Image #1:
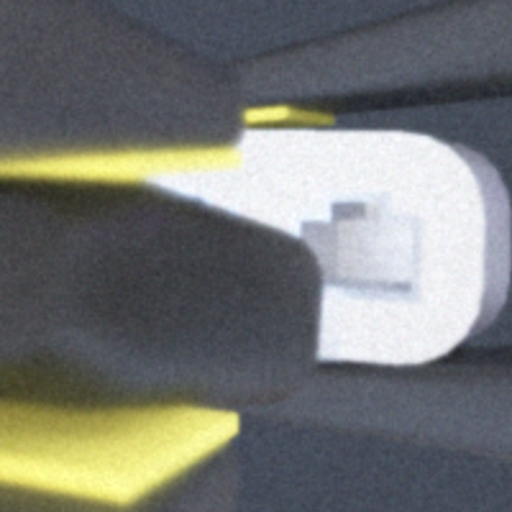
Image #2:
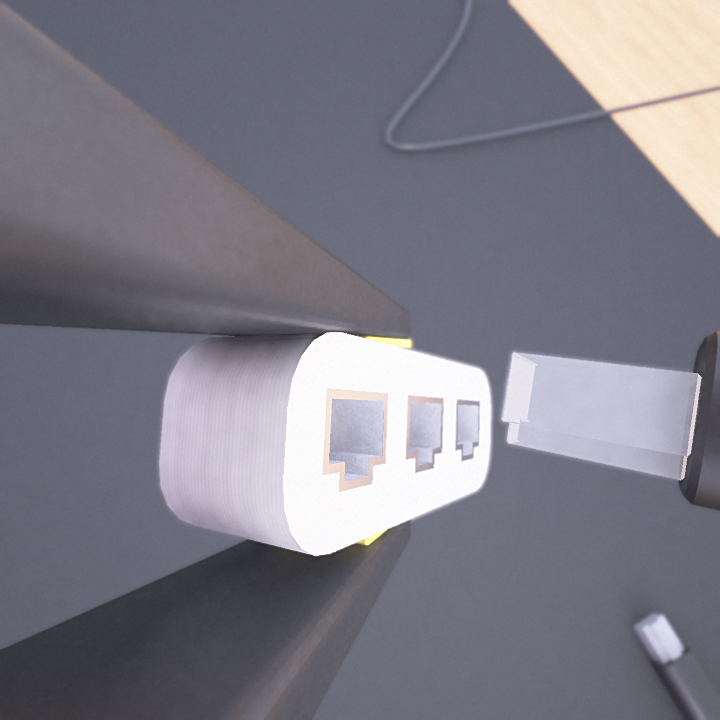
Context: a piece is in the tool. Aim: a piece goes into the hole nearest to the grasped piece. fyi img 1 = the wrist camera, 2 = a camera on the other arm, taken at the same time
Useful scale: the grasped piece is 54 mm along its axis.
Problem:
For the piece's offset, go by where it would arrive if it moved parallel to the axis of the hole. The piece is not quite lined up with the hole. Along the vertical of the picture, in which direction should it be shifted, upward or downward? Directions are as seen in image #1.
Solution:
Upward

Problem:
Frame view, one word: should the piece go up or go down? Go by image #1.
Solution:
up

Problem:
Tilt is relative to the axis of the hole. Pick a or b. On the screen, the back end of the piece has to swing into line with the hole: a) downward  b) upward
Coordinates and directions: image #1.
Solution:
a

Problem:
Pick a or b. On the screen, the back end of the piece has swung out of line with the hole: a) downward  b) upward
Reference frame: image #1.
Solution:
b

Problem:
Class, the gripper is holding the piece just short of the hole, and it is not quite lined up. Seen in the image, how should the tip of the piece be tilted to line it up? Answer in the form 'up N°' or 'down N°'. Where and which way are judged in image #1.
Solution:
up 7°

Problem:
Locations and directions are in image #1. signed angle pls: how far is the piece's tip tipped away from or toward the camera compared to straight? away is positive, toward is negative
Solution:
+2°

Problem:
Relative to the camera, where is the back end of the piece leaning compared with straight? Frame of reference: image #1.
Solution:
Toward the camera

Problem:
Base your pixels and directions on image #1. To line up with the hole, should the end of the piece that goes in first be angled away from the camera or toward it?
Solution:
toward

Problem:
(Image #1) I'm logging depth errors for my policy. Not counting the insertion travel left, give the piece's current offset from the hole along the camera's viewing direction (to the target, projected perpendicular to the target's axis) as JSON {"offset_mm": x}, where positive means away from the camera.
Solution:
{"offset_mm": 3.2}

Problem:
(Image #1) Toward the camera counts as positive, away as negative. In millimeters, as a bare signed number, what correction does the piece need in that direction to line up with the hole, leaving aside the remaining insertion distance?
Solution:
3.2

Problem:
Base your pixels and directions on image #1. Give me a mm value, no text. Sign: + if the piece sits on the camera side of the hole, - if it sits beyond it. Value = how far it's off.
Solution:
-3.2
